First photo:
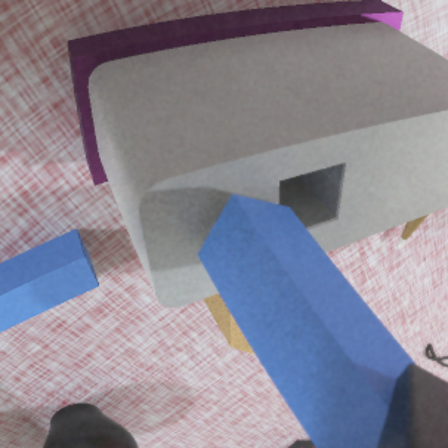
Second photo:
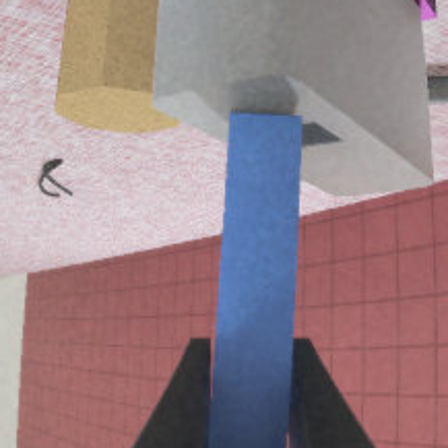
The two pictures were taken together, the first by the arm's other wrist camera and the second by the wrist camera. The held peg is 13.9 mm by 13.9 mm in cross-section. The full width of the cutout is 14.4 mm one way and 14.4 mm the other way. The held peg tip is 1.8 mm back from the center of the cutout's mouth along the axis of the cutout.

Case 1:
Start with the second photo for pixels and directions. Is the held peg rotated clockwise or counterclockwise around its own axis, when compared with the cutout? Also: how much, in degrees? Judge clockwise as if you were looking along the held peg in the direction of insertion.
Clockwise, 32 deg
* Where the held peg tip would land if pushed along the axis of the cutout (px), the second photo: (264, 115)
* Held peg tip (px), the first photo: (243, 229)
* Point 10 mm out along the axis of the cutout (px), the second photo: (298, 181)
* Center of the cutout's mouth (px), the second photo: (298, 137)
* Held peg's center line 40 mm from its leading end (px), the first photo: (365, 401)
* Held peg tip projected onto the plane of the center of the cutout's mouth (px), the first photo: (239, 223)
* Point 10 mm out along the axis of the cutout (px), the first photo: (337, 231)
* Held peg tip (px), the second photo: (264, 124)
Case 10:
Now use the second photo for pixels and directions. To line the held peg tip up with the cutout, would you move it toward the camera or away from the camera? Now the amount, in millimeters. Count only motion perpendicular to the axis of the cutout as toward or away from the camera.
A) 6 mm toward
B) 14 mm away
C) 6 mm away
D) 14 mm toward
B
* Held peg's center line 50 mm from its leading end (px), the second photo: (250, 379)
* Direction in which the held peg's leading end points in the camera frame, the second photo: [0.07, -0.95, 0.32]
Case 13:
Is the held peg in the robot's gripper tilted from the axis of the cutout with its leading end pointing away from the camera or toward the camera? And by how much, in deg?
Toward, 1 deg
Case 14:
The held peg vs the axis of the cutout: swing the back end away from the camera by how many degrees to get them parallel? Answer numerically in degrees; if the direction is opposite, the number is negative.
-1
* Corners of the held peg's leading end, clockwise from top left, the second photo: (229, 111), (302, 115), (295, 136), (229, 132)
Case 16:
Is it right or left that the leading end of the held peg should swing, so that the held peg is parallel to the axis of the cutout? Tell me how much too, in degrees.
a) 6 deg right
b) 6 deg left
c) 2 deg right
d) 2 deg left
d
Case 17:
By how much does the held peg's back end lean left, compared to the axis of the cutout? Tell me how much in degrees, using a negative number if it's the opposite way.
+2
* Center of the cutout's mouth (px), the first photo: (310, 201)
